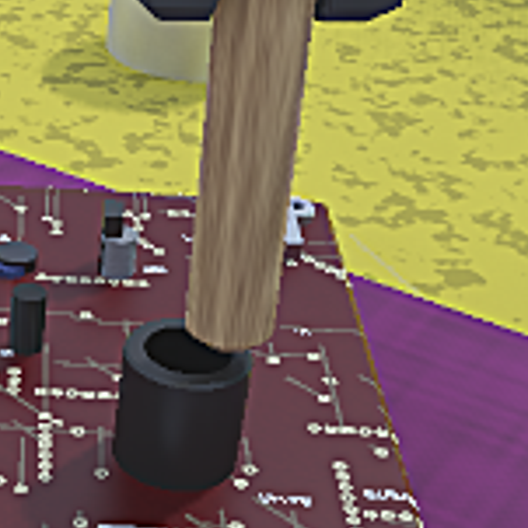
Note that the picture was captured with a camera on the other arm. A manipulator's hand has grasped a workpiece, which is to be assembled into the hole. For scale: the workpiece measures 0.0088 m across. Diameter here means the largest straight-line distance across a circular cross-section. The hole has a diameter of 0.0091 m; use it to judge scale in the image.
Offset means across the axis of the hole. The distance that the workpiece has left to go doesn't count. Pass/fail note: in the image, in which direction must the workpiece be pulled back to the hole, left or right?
Left
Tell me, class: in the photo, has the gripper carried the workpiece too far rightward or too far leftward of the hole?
It has carried it too far rightward.
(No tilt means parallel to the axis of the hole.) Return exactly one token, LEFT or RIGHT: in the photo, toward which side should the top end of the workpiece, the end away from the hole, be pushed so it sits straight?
RIGHT
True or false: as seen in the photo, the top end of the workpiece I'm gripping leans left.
True
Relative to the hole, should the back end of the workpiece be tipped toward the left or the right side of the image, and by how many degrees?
Toward the right side, 2 degrees
